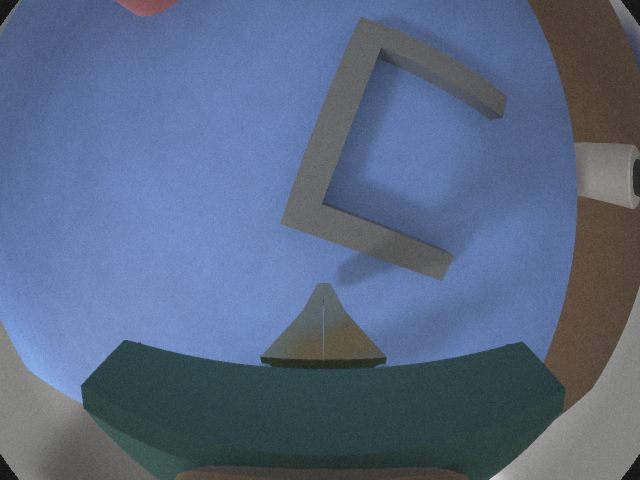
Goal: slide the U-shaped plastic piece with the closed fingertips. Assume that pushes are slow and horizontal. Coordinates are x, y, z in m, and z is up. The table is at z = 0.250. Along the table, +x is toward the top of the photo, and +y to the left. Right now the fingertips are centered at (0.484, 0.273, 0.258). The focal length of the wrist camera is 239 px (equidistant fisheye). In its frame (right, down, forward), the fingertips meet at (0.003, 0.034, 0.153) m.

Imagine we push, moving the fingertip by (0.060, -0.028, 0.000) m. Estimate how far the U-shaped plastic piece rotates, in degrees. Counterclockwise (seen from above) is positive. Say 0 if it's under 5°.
0
